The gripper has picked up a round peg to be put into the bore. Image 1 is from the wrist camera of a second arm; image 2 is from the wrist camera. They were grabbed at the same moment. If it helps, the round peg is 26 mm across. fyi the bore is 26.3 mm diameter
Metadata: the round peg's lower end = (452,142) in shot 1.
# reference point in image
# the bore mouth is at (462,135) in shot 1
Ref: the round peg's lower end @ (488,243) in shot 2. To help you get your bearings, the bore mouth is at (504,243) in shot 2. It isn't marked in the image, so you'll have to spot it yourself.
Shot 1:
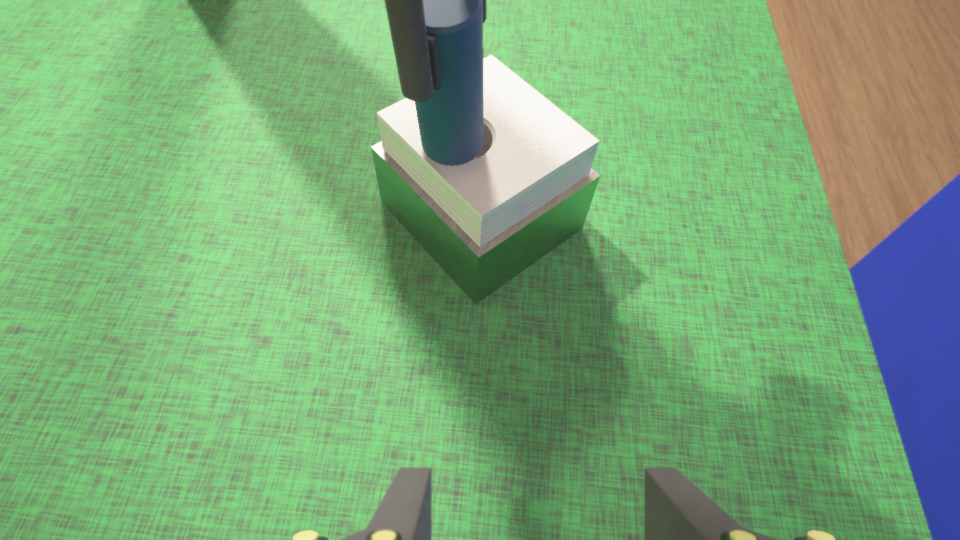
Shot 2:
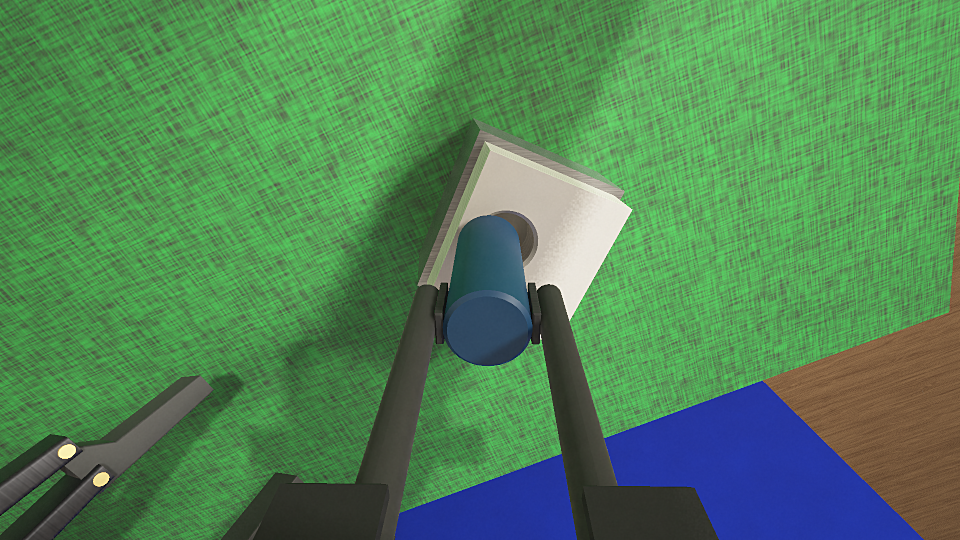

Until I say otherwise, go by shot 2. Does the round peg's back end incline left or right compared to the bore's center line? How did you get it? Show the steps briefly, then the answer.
Tip at (488,243)
50 mm back along its center line: (487,301)
If it were straight, that would be at (505,300)
The difference has a component of 16.8 px left
At about 3.09 px/mm, that's 16.8 / 3.09 = 5.4 mm
Its back end leans asin(5.4 / 50) = 6° that way, so its tip points right
Answer: left

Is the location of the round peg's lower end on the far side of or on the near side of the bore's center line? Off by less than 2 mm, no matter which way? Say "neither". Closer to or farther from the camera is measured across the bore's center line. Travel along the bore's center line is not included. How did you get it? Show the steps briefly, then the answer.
Shot 2: tip at (488,243), bore at (504,243)
Shot 1: tip at (452,142), bore at (462,135)
Let g be the gap along the axis, d the offset away from shot 2's camera, and s the offset to the right in shot 2
s ≈ -6.3 mm
In shot 2 it looks -2.4 mm out along the axis: 0.39 g + 0.92 d + 0.04 s = -2.4
In shot 1 it looks -3.0 mm out along the axis: 0.71 g - 0.12 d + 0.69 s = -3.0
Solving: g = 1.4 mm, d = -2.9 mm
Answer: near side
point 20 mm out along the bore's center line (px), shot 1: (462,98)
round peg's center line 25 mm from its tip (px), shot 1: (449,99)
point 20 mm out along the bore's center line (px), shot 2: (511,262)
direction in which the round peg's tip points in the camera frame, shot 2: [0.02, -0.43, 0.90]
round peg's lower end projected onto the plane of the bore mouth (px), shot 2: (488,242)
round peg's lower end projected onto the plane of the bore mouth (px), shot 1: (452,145)
